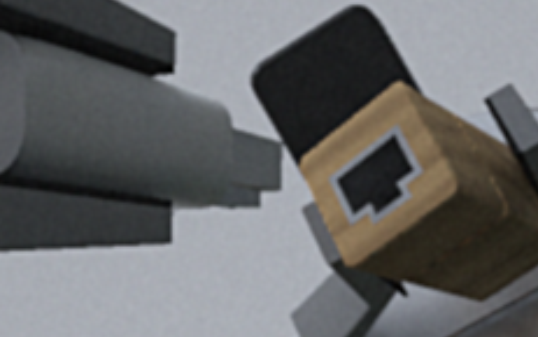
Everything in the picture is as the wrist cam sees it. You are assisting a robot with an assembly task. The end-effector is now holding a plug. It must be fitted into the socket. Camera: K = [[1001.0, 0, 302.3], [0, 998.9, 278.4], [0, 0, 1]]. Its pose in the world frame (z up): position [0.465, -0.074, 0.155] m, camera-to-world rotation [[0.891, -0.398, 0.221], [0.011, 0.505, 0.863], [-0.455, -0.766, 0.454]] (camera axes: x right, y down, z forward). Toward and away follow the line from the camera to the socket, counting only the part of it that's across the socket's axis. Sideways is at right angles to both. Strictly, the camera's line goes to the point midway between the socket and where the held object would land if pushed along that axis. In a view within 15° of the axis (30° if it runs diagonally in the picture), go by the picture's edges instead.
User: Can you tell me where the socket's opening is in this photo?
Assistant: (374, 175)

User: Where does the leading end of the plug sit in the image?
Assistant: (246, 168)

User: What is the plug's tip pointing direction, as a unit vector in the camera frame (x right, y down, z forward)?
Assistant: [0.47, 0.02, 0.88]

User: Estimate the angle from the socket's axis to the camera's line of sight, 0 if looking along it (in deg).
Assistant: 34°

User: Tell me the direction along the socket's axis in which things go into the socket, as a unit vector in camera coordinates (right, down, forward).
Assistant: [0.57, 0.13, 0.81]

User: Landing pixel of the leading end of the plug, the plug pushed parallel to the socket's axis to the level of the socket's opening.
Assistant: (334, 200)

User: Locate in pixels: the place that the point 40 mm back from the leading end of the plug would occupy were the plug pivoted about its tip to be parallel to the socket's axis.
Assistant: (12, 85)

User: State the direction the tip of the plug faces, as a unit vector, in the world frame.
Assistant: [0.60, 0.78, 0.17]

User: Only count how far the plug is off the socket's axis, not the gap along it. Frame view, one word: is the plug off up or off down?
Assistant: down

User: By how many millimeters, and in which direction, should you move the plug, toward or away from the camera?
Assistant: 5.3 mm toward the camera

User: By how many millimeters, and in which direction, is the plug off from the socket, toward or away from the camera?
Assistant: 5.3 mm away from the camera

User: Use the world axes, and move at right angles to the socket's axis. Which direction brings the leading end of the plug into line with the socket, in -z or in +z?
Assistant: -z

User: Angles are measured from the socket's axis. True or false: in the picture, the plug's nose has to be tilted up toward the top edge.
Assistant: False

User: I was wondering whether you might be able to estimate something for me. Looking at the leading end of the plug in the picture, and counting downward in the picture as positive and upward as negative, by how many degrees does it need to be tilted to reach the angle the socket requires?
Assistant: +3°

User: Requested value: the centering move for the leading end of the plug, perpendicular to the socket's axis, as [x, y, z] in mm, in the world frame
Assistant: [5.9, -4.8, -1.7]

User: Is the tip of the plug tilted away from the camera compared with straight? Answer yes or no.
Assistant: yes

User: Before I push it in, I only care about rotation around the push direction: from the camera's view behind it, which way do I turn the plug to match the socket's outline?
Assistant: Counterclockwise
